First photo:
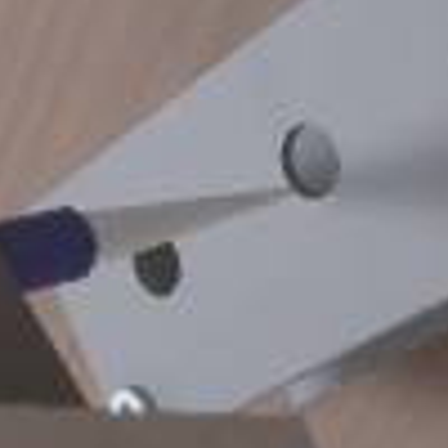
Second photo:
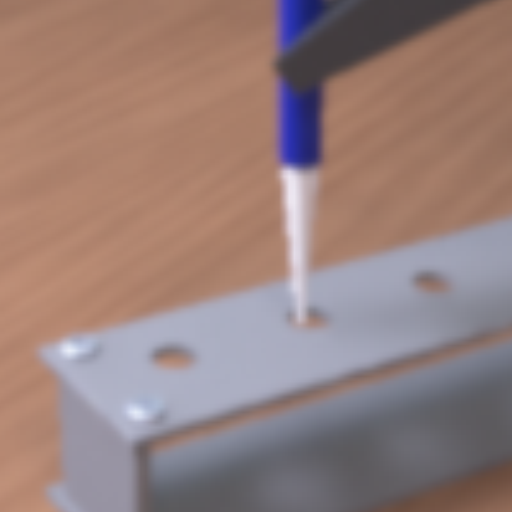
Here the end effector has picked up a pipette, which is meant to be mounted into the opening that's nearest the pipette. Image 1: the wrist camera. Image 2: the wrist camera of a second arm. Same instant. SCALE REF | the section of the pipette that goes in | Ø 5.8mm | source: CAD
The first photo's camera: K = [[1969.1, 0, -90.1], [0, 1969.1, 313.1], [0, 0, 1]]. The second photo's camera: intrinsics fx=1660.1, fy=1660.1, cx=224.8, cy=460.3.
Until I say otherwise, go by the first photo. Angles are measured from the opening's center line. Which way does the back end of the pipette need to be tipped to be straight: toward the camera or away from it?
The back end needs to be tipped toward the camera.

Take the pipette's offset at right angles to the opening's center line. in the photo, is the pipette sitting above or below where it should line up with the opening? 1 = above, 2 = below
2

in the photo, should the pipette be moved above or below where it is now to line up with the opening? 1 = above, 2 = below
1

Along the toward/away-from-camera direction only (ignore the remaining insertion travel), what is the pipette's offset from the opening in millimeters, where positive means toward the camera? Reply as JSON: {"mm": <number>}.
{"mm": -2}

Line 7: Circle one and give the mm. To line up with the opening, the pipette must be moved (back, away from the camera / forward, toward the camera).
Forward, toward the camera, 2 mm

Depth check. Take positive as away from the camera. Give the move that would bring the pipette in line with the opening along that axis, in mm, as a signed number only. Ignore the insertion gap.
-2
